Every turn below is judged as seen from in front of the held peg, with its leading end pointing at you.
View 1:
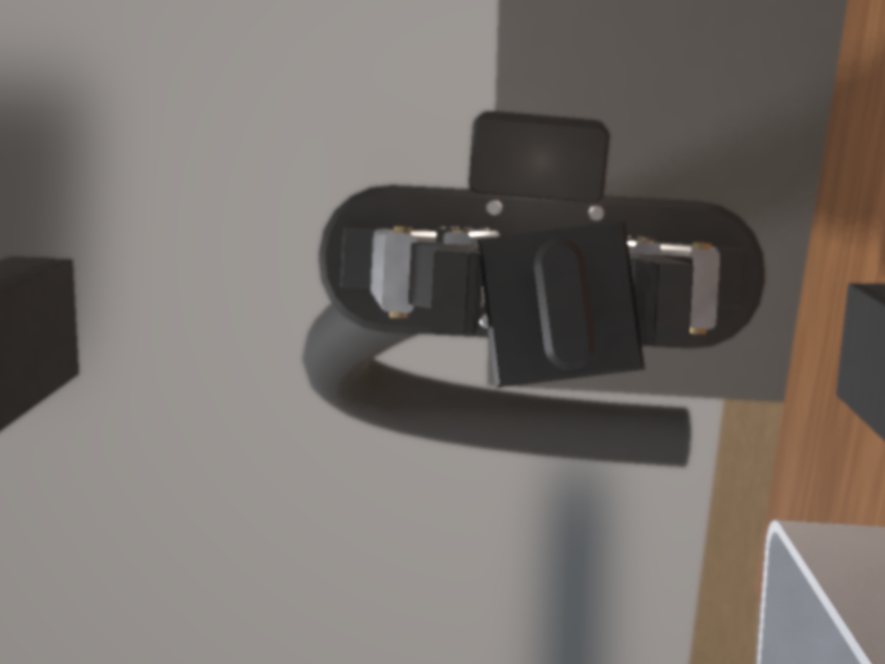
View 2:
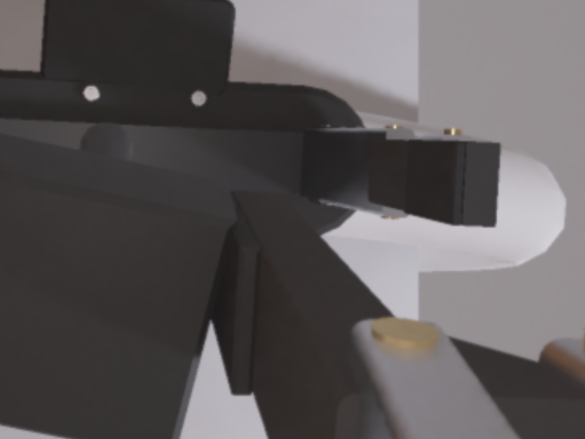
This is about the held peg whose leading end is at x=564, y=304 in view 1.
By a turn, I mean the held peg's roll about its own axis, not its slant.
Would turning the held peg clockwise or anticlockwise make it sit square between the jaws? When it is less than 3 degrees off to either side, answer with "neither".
Clockwise

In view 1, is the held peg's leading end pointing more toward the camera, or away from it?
Toward

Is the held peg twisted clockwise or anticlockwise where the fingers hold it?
Anticlockwise

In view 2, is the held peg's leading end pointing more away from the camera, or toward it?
Away
